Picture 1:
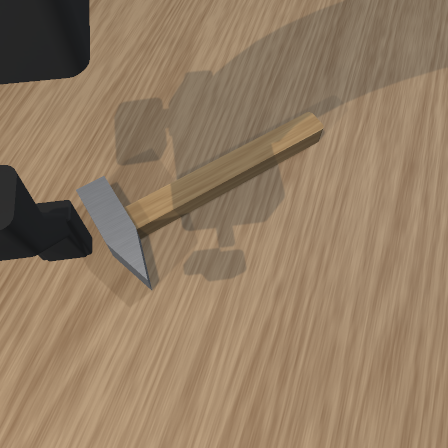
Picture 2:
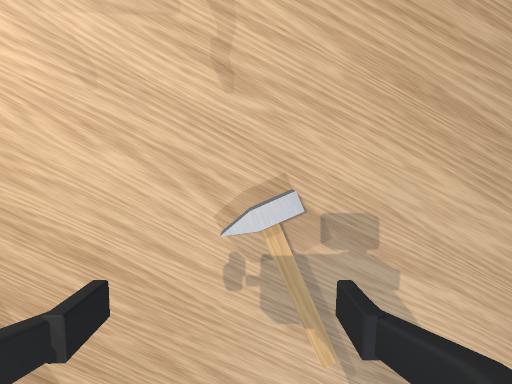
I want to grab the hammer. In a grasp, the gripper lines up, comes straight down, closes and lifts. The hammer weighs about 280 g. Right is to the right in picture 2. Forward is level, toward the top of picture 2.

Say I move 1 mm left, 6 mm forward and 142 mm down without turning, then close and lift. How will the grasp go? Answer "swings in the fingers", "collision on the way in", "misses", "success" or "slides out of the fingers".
collision on the way in
